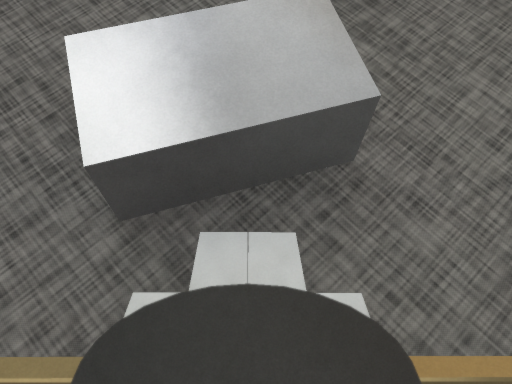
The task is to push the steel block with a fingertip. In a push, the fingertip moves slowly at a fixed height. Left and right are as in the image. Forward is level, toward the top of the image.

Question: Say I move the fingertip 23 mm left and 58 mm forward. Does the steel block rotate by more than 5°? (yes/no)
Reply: yes

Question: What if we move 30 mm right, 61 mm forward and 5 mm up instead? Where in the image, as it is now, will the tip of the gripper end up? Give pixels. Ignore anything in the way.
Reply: (337, 78)

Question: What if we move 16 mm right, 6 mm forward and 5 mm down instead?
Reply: (299, 237)
